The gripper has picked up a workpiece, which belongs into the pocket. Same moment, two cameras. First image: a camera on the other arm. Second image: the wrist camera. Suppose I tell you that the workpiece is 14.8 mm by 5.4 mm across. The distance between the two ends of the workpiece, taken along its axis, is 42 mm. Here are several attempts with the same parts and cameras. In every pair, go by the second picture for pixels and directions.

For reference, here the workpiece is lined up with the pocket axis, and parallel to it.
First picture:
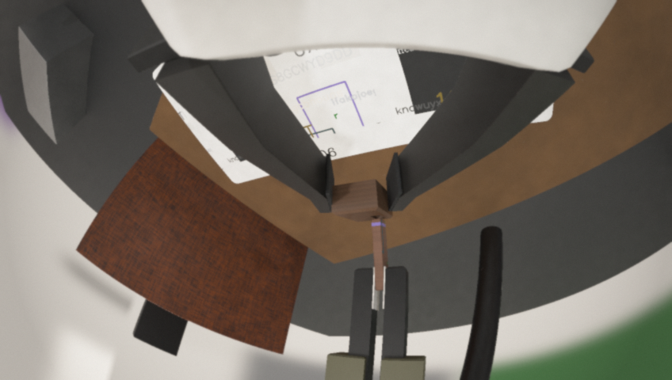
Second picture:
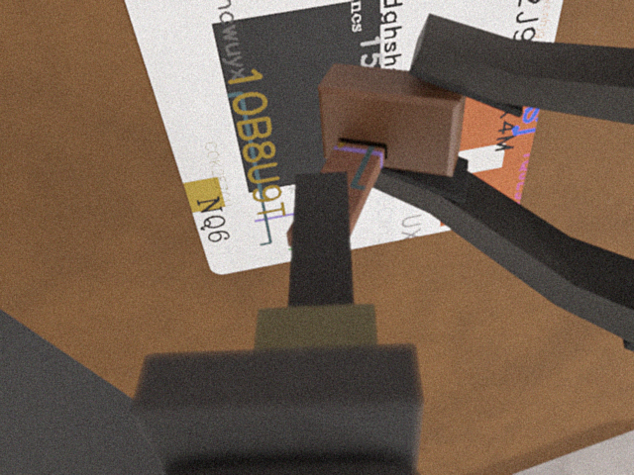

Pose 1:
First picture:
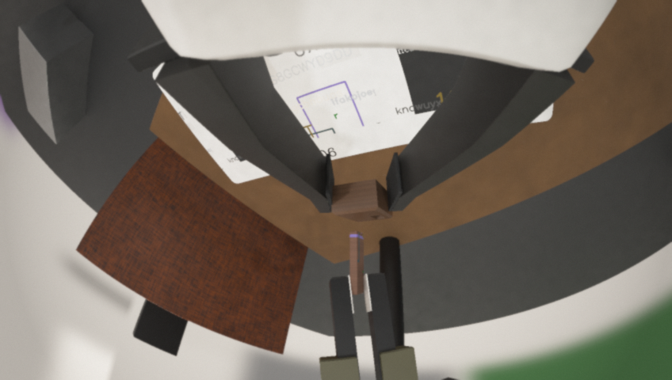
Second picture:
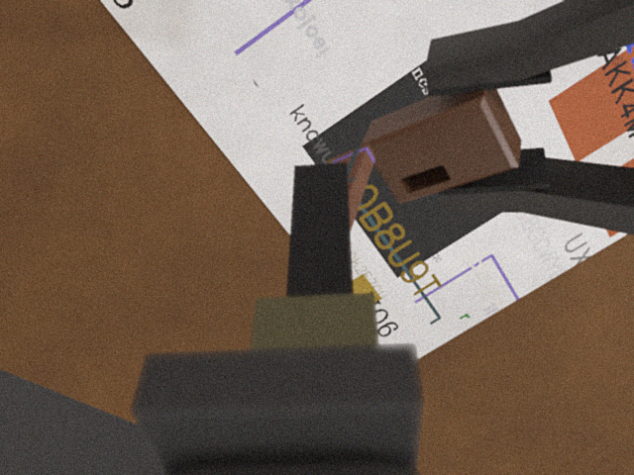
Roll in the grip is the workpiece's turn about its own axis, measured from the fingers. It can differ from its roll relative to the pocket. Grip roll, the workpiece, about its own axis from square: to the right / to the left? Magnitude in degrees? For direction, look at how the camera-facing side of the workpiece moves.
Left, 29 deg
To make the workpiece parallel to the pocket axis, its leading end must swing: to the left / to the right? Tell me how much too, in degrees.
Right, 3 deg
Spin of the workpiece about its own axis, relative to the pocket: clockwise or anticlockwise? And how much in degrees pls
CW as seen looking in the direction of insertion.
Clockwise, 1 deg
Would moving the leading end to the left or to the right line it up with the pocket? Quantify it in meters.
Right, 0.0234 m
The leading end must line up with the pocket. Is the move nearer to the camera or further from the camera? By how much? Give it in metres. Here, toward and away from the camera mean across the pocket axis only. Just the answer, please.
Further, 0.0031 m
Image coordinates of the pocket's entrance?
(424,179)
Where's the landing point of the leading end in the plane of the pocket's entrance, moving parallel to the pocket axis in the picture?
(357,146)

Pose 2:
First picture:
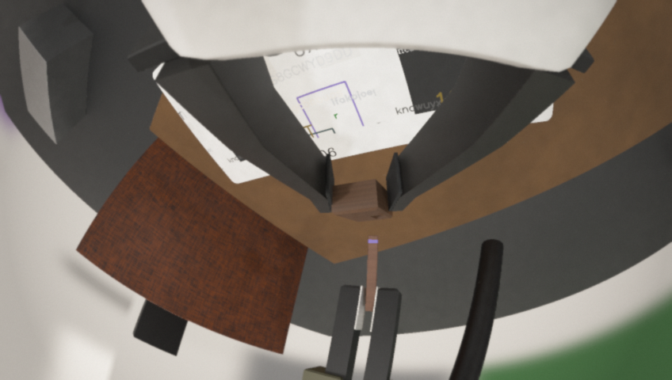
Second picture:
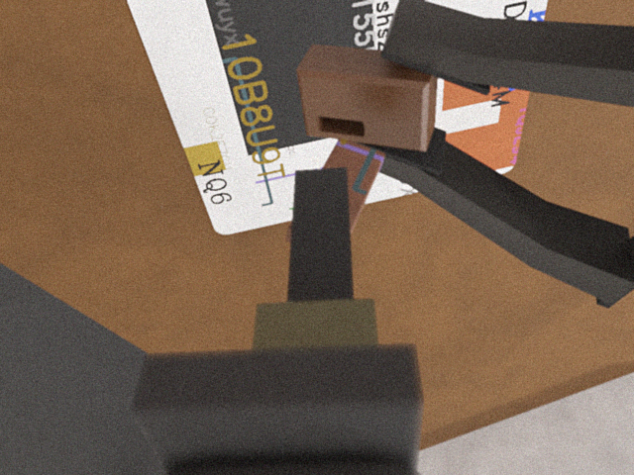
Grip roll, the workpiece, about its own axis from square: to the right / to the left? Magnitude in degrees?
Right, 14 deg
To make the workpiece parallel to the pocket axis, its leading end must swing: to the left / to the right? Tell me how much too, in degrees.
Left, 2 deg
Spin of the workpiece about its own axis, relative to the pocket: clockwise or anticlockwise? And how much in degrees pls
Clockwise, 14 deg
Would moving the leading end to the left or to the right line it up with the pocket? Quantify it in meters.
Left, 0.0088 m
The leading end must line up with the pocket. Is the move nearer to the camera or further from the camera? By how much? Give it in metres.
Further, 0.0051 m
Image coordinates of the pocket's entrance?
(340,126)
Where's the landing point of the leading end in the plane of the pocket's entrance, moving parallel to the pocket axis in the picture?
(371,127)

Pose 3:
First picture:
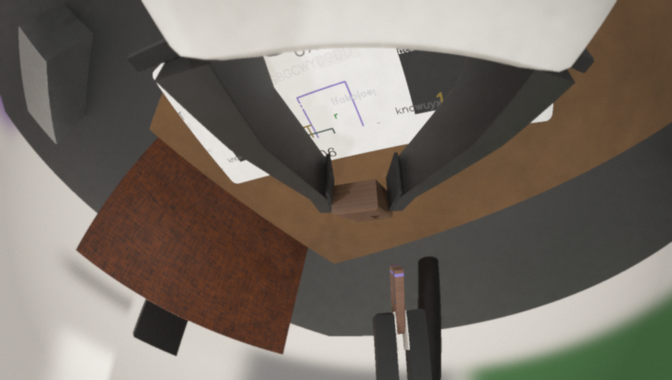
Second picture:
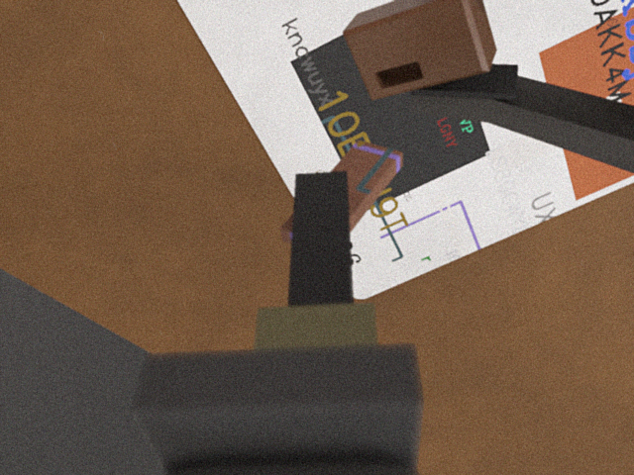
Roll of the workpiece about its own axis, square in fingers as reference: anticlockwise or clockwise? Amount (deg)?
0 deg
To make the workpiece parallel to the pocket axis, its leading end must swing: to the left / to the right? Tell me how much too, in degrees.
Left, 8 deg
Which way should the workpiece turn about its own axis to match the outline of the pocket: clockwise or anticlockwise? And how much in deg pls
Anticlockwise, 22 deg
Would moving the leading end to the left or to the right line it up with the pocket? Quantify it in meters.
Left, 0.0066 m
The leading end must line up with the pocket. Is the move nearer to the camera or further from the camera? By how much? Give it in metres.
Nearer, 0.0061 m
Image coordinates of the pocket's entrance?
(398,75)
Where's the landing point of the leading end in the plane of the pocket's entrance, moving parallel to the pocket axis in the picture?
(408,99)
